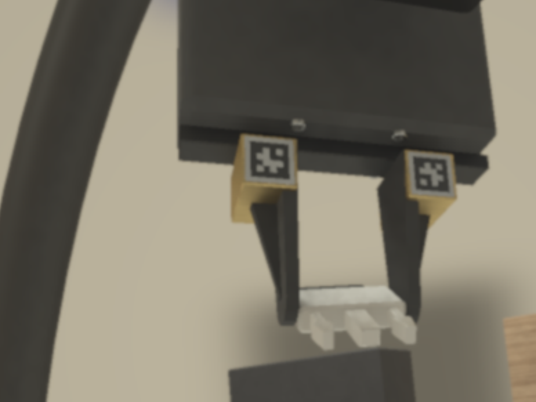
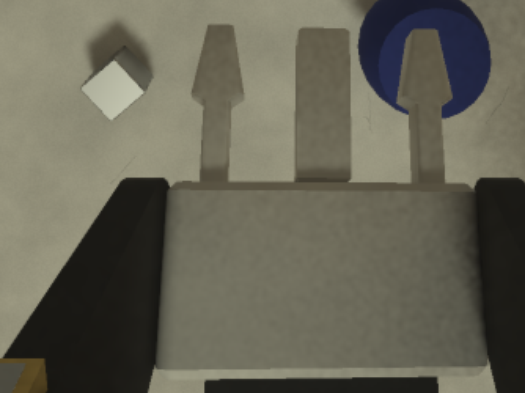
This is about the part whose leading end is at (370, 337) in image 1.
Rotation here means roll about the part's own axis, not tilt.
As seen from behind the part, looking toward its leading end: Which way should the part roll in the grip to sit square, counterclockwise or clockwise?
counterclockwise
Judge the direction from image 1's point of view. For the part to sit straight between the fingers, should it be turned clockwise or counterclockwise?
clockwise
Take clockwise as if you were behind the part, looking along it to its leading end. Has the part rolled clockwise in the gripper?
yes
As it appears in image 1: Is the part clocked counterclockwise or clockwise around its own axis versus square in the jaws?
counterclockwise
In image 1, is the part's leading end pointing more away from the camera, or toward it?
toward
